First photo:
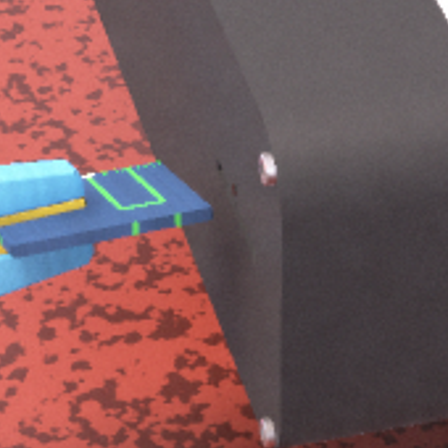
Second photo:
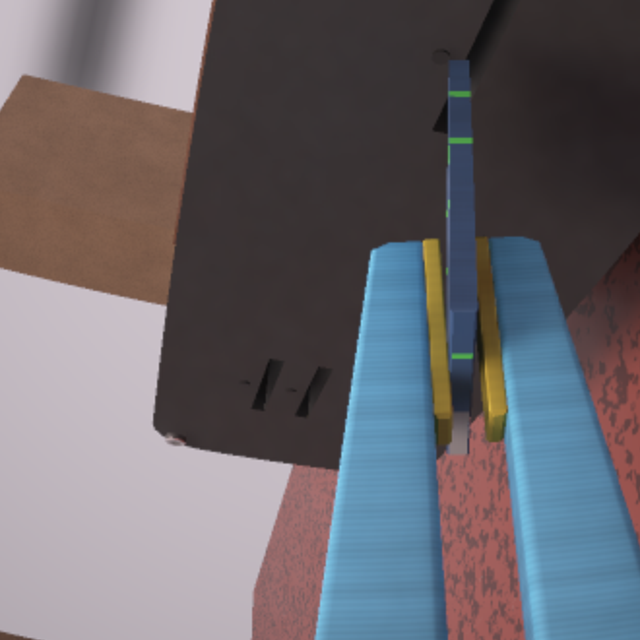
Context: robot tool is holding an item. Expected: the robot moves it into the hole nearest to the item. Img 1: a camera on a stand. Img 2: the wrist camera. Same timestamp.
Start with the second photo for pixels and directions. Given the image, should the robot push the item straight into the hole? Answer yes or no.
No. Swing the item's rear end 7° further from the camera, pivoting on its leading end. Twist it 18° clockwise, as seen from its rear end. Shift the item 2.5 mm to the right and 6.3 mm nearer to the camera. Then guide it straight in.
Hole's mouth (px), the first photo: [236, 210]
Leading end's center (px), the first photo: [186, 189]
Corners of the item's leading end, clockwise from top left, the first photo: [160, 161], [212, 206], [213, 219], [161, 173]
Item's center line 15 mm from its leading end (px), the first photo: [95, 207]
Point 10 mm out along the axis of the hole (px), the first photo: [173, 219]
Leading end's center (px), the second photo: [457, 144]
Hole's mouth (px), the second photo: [476, 63]
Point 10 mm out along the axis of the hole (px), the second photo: [480, 131]
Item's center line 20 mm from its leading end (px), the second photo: [459, 286]
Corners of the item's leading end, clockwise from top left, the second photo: [448, 58], [469, 58], [464, 218], [446, 218]
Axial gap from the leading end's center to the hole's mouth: 6.3 mm
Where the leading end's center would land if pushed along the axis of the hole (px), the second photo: [456, 103]
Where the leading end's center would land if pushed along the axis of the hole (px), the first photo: [225, 183]
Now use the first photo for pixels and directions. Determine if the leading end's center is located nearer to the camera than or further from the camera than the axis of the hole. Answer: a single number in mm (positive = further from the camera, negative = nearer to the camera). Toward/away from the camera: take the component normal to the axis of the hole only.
5.3
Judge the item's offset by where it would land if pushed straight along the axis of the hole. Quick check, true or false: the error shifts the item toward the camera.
False
